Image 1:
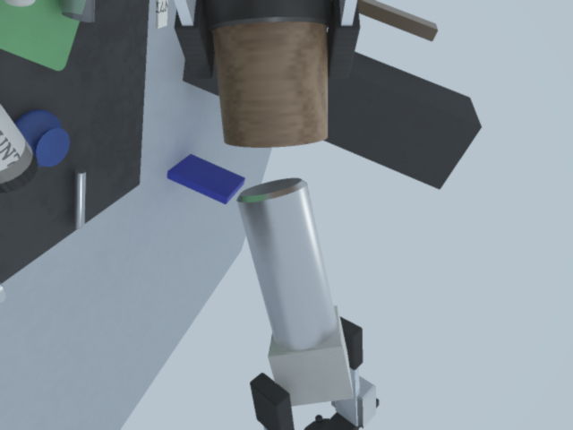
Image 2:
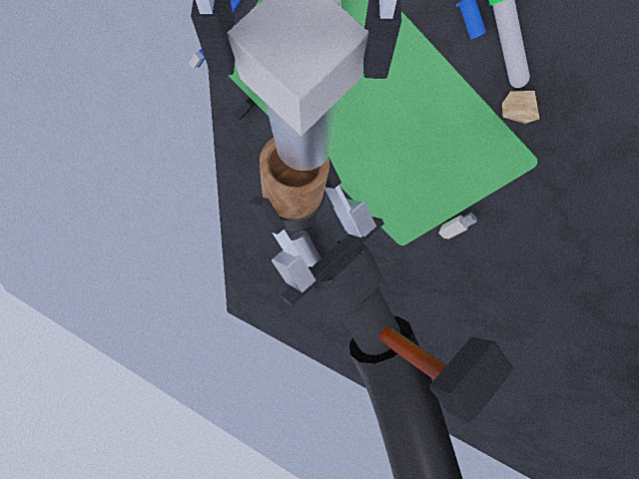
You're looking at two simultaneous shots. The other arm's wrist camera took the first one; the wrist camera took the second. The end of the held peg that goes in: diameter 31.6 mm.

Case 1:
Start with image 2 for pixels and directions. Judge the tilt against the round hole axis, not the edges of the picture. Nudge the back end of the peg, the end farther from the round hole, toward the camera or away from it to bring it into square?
Away from it

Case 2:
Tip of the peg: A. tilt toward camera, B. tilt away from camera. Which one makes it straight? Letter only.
A

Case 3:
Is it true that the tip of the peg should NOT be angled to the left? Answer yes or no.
no

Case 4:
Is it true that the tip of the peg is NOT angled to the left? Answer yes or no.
yes

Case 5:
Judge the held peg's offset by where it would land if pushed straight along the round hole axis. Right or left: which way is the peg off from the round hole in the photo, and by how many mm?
Right, 4.6 mm

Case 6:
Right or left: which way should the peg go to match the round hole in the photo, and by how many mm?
Left, 4.6 mm

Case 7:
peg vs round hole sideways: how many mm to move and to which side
4.6 mm, left
